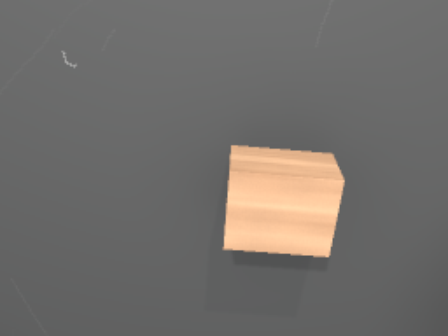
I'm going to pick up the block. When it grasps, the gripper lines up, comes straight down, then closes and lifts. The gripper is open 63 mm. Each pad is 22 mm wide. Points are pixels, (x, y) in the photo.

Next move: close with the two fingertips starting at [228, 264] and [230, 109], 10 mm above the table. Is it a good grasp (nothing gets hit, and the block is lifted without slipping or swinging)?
Yes
